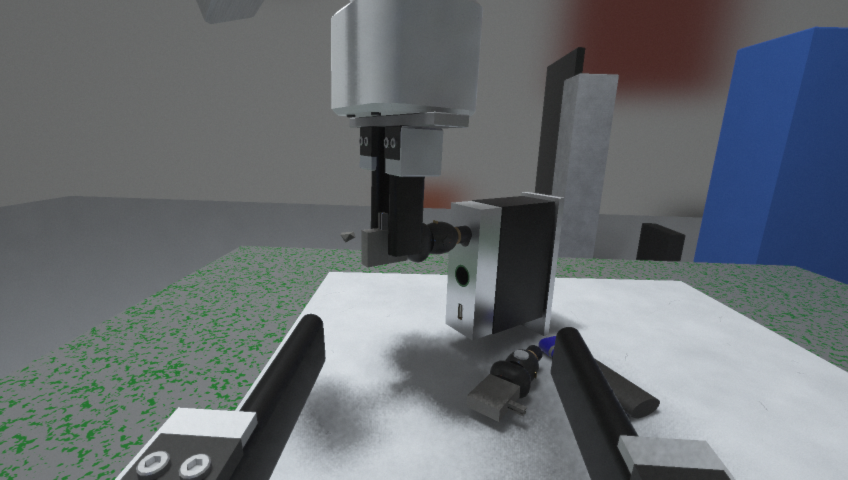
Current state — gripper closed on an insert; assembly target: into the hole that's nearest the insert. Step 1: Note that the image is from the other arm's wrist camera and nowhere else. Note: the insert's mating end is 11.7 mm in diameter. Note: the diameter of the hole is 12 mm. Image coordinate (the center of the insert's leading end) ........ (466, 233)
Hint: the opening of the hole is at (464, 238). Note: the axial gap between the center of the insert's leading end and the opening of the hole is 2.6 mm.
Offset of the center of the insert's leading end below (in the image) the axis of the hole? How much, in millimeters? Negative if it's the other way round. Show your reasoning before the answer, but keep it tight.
Tip at (466, 233), hole at (464, 238)
Gap along the axis ≈ 2.6 mm
Pushed straight in, it lands at (469, 233)
Its miss has a component of 4.1 px up in the image
Scale that way ≈ 1.44 px/mm
Offset = 4.1 / 1.44 = 2.8 mm
So: -2.8

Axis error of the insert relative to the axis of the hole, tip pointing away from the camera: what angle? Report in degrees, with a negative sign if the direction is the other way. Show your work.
If it were straight, the insert would be seen about 50° from end-on
It's seen about 50° from end-on
Its back end leans 50 - 50 = 0°
So: 0

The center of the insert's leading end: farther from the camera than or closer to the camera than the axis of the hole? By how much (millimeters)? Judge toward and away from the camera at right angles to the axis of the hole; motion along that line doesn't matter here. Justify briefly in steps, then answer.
Tip at (466, 233), hole at (464, 238)
Gap along the axis ≈ 2.6 mm
Pushed straight in, it lands at (469, 233)
Its miss has a component of 5.8 px closer to the camera
Scale that way ≈ 0.94 px/mm
Offset = 5.8 / 0.94 = 6.2 mm
So: closer, 6.2 mm
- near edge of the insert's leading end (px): (471, 233)
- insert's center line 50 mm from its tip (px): (405, 242)
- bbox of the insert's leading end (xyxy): [461, 225, 471, 241]
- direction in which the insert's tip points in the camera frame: [0.82, -0.12, 0.56]
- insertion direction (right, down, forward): [0.82, -0.12, 0.56]
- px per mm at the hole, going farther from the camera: 0.9
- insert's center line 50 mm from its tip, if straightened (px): (405, 242)
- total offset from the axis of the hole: 6.8 mm
